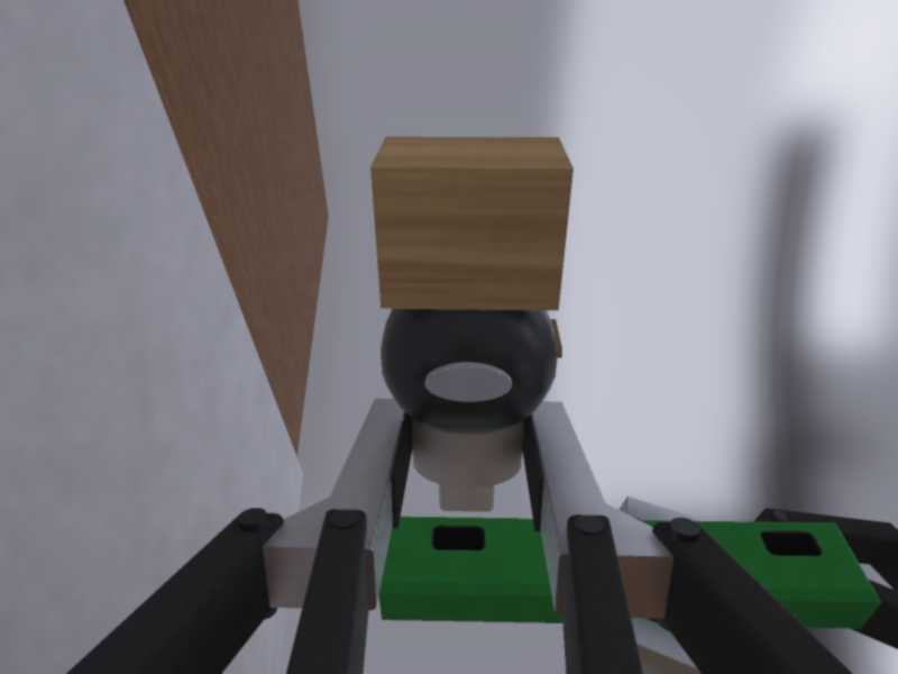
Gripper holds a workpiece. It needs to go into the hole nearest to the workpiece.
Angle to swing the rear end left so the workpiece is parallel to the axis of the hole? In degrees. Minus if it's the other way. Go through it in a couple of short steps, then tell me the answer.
Tip at [466, 502]
50 mm back along its center line: [468, 340]
If it were straight, that would be at [470, 351]
The difference has a component of 1.7 px left
At about 4.67 px/mm, that's 1.7 / 4.67 = 0.4 mm
Its rear end leans asin(0.4 / 50) = 0° that way
So: 0
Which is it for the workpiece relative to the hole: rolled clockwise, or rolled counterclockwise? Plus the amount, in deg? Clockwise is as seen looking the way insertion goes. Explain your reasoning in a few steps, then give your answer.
Across its tip, its midline runs from [441, 501] to [491, 502]
Matched to the hole, that would run from [440, 501] to [491, 502]
So it's rolled about 1° clockwise
So: clockwise, 1 deg
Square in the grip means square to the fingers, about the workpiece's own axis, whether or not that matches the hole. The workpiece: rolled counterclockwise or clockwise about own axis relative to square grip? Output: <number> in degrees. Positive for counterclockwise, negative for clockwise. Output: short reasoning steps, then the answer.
Across its tip, its midline runs from [441, 501] to [491, 502]
Square in the fingers, that would run from [441, 501] to [491, 502]
So it's rolled about 0°
So: 0
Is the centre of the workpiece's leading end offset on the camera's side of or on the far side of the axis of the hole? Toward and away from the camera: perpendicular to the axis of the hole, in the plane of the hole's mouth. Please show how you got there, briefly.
Tip at [466, 502], hole at [458, 537]
Gap along the axis ≈ 23.5 mm
Pushed straight in, it lands at [465, 554]
Its miss has a component of 16.7 px towards the camera
Scale that way ≈ 3.04 px/mm
Offset = 16.7 / 3.04 = 5.5 mm
So: camera's side
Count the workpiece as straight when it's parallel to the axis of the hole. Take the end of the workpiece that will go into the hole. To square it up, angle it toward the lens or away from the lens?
Away from the lens
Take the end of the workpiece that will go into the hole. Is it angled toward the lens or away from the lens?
Toward the lens
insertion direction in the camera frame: [0.00, 0.80, 0.60]
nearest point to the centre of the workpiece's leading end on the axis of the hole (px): [458, 485]
